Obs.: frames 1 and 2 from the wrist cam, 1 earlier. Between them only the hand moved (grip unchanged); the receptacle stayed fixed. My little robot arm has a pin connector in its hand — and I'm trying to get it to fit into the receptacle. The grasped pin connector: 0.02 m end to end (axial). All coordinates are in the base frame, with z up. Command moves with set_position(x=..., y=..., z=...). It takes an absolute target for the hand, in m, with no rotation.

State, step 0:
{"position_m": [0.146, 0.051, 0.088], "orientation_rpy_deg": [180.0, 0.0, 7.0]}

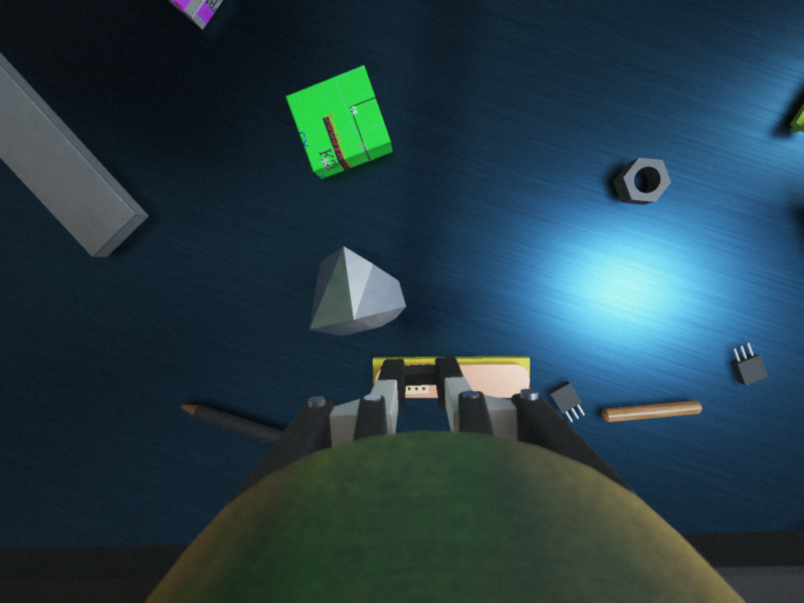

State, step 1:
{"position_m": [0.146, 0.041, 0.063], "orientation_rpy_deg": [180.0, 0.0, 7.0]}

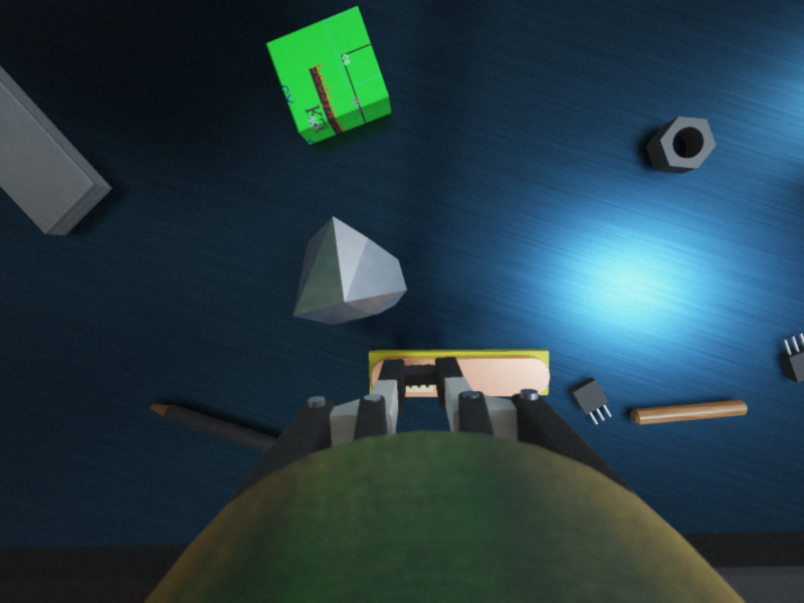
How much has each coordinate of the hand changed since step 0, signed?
[0.000, -0.010, -0.025]
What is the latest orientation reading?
[180.0, 0.0, 7.0]
